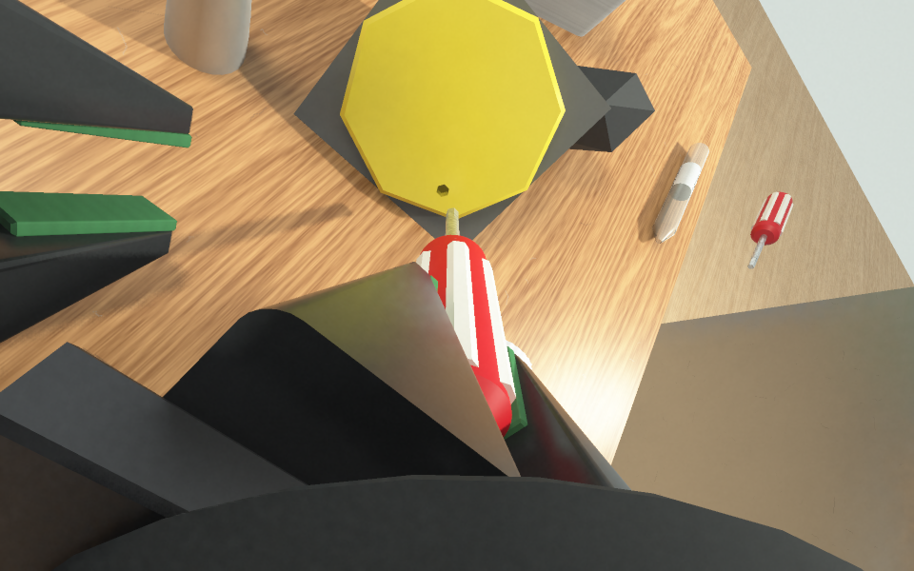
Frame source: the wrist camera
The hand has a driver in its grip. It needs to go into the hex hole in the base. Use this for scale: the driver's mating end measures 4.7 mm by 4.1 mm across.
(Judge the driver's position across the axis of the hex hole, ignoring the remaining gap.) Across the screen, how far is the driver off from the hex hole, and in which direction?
4.0 mm to the right
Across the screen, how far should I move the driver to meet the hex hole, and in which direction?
4.0 mm to the left
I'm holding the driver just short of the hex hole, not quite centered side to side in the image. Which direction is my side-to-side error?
Rightward.
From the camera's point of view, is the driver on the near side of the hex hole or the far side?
The far side.
